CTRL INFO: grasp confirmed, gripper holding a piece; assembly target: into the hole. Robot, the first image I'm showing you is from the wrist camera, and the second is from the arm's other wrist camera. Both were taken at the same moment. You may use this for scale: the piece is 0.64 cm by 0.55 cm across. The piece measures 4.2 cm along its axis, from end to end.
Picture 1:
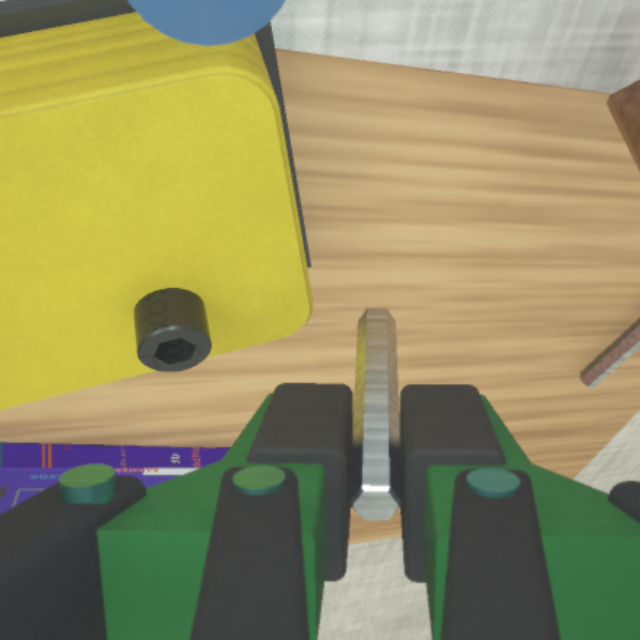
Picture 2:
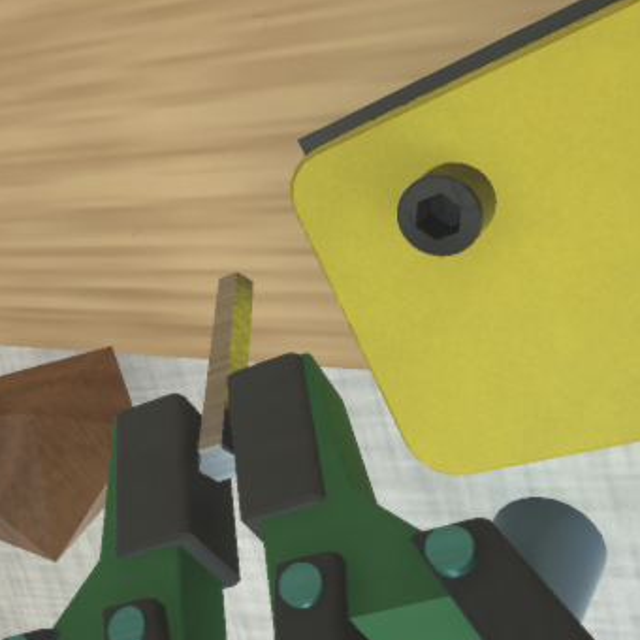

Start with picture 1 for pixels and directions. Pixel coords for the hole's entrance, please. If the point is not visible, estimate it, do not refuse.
[175, 351]
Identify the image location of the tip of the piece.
[376, 320]
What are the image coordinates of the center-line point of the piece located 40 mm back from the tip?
[375, 493]
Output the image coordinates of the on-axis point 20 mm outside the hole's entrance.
[189, 458]
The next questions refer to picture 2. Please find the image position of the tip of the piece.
[235, 287]
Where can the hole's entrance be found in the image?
[438, 216]
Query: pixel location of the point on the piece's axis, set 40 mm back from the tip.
[220, 454]
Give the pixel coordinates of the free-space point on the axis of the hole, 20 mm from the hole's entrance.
[394, 257]
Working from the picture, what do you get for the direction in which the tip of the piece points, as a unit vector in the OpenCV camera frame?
[0.15, -0.52, 0.84]
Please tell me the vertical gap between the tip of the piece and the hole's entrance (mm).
3 mm
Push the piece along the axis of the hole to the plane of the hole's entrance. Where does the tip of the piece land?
[242, 282]
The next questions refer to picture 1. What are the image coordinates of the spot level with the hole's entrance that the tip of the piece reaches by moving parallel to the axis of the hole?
[372, 308]
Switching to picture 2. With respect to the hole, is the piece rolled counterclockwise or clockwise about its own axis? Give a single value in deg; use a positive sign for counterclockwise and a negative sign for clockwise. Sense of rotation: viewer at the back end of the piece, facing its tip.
-6
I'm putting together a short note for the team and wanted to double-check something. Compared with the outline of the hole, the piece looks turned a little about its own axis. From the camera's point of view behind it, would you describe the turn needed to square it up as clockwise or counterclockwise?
Counterclockwise
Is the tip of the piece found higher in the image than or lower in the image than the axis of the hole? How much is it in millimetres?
Lower, 16 mm
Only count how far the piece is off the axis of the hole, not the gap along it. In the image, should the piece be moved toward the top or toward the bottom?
Top
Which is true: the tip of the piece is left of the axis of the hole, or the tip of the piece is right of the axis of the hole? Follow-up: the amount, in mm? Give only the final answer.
Left, 29 mm
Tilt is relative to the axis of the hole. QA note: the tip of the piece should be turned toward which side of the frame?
Right
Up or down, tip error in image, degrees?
Up 10°
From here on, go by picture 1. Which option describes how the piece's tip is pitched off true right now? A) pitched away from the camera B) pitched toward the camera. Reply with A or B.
A
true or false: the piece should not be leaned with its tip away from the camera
true
